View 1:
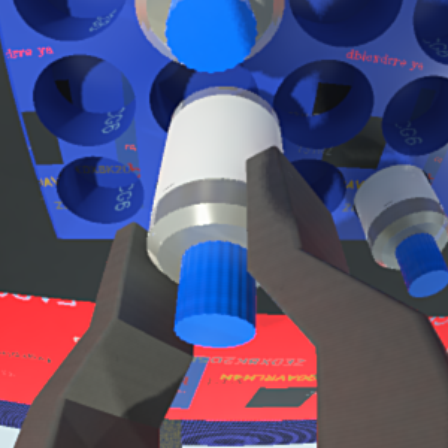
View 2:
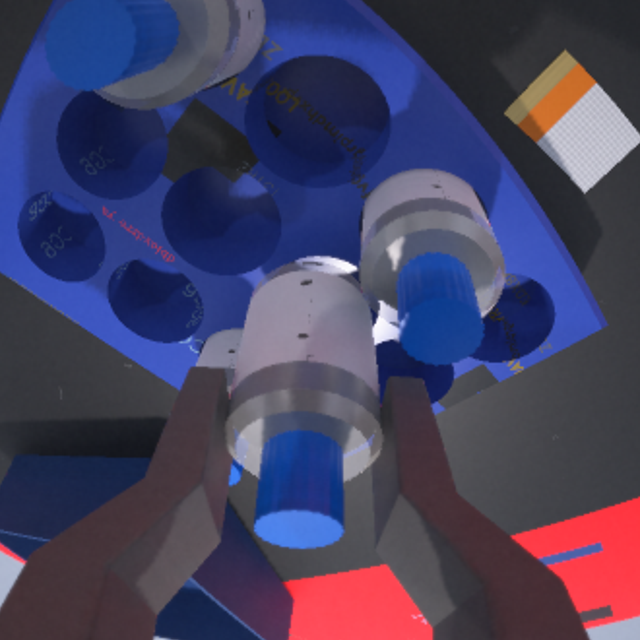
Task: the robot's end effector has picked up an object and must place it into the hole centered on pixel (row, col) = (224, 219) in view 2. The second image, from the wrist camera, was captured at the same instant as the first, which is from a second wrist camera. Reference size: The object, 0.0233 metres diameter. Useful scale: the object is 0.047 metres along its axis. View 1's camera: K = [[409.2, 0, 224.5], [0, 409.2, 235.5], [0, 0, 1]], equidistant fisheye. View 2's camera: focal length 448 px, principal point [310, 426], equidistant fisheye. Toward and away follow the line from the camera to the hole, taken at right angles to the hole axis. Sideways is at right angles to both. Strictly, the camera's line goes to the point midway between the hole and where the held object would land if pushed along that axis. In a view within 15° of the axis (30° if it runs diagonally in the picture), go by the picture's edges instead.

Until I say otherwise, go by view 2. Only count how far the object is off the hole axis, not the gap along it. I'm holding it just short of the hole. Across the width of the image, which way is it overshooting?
To the right.
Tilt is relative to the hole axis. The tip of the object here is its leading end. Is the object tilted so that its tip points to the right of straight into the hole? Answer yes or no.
no
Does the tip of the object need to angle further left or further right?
Further right
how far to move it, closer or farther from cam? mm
closer, 6.1 mm
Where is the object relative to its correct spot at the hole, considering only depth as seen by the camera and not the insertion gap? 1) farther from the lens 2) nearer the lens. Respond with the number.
1
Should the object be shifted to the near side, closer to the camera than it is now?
Yes
